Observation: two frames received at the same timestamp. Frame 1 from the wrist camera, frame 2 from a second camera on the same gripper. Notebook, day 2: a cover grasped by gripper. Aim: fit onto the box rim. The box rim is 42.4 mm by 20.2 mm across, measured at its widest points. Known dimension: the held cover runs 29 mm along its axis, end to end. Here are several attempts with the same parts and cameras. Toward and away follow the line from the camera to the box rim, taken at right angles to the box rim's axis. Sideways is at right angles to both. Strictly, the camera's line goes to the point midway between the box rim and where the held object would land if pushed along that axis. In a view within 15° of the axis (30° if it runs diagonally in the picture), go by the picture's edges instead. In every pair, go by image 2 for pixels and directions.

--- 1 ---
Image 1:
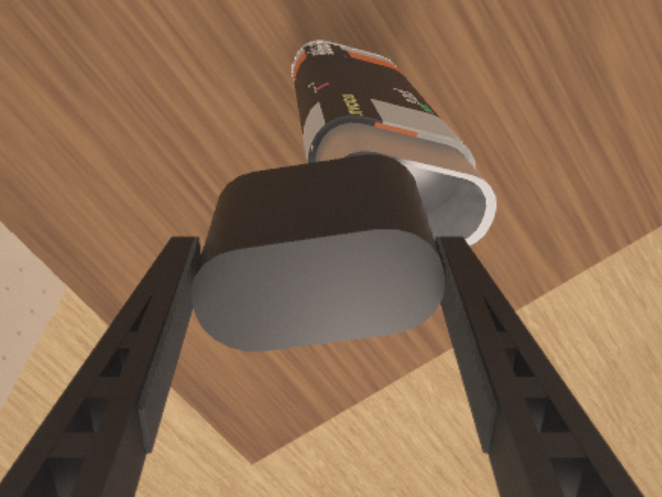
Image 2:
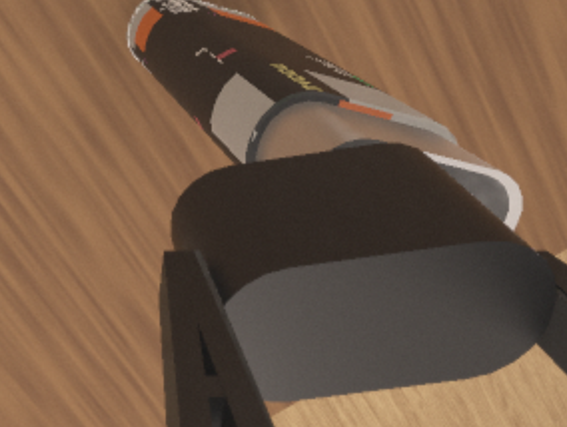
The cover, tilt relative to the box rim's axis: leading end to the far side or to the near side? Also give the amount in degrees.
far side, 0.8 deg

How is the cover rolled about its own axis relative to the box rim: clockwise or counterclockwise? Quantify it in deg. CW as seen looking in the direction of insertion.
counterclockwise, 25.6 deg

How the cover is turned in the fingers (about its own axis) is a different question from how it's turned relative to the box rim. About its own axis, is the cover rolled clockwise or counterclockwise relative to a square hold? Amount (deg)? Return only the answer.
counterclockwise, 9.7 deg

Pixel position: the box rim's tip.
[412, 206]

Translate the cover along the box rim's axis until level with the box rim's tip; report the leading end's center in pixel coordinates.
[293, 202]

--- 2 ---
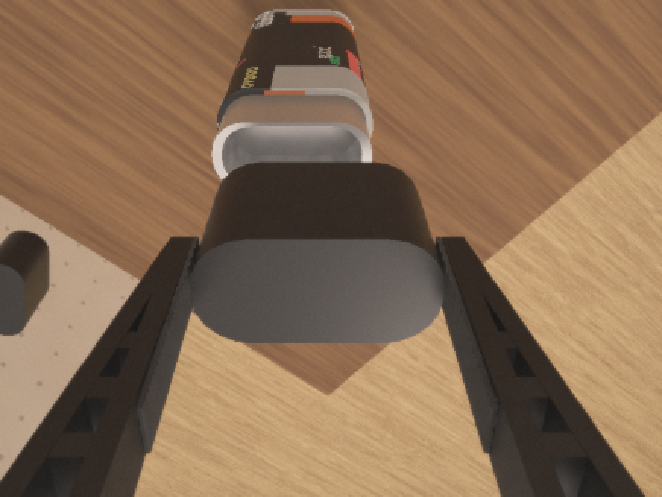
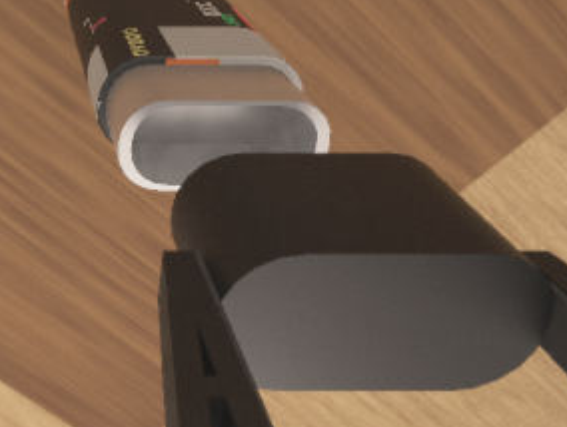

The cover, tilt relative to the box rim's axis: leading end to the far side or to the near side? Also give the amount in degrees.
0.0 deg

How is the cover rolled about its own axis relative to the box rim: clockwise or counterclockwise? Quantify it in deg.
0.0 deg

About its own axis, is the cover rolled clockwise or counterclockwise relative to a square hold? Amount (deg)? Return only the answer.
0.0 deg

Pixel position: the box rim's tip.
[223, 146]

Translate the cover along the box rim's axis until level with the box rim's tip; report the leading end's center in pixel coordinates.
[257, 144]

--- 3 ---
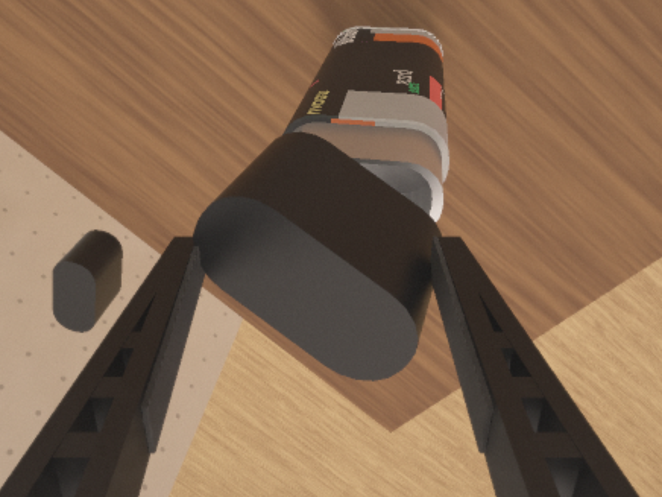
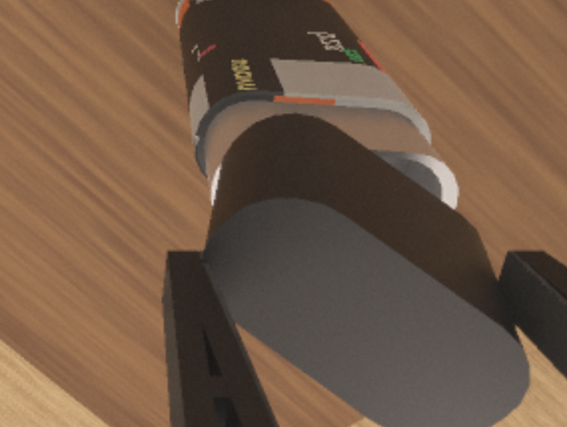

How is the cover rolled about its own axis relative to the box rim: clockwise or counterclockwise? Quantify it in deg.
clockwise, 30.8 deg

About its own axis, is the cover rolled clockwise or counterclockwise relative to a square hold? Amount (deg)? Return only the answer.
clockwise, 30.7 deg

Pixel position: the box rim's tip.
[330, 197]

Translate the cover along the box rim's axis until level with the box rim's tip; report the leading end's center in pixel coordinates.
[333, 186]

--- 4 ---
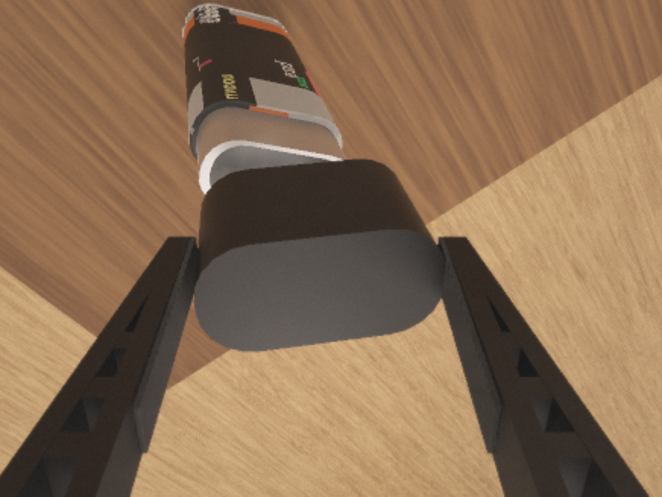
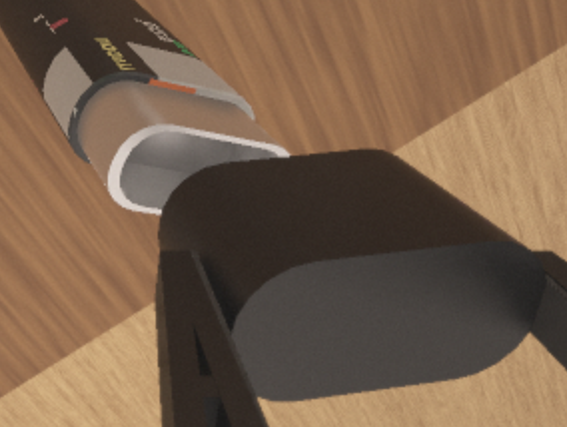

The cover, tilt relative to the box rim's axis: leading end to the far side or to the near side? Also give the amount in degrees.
far side, 6.7 deg

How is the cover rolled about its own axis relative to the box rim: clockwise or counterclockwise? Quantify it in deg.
counterclockwise, 19.0 deg

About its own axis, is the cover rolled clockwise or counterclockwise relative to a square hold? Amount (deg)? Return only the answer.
counterclockwise, 2.3 deg

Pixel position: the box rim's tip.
[204, 177]

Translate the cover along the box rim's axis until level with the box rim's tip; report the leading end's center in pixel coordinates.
[217, 142]
